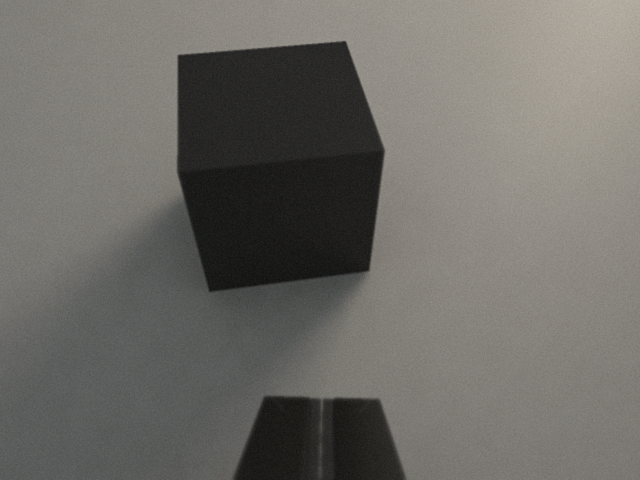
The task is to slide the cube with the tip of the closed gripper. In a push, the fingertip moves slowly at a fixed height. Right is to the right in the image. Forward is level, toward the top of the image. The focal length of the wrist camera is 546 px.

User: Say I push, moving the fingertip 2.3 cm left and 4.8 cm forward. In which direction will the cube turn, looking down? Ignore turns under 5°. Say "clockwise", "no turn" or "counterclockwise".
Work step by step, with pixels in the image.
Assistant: The push goes from [320, 462] to [216, 235].
In the image, it goes mostly up.
The center of mass is at [277, 167]. Projected to the push's height, it's at [279, 194].
The push's line passes left of the center of mass.
Pushing up, left of the center of mass, turns it clockwise.
Answer: clockwise

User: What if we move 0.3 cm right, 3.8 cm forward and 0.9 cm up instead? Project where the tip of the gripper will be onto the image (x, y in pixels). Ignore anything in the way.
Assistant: [335, 249]
